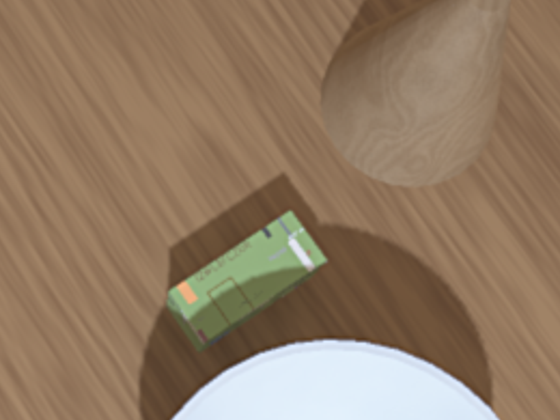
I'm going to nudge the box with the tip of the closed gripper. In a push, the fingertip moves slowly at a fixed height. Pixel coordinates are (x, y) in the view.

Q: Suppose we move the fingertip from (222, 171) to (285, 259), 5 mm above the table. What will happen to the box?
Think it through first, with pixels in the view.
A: In the view, it goes mostly down.
The center of mass is at (243, 284). Projected to the push's height, it's at (240, 289).
The push's line passes right of the center of mass.
Pushing down, right of the center of mass, turns it clockwise.
Answer: It slides, and turns clockwise by about 25° (seen from above).
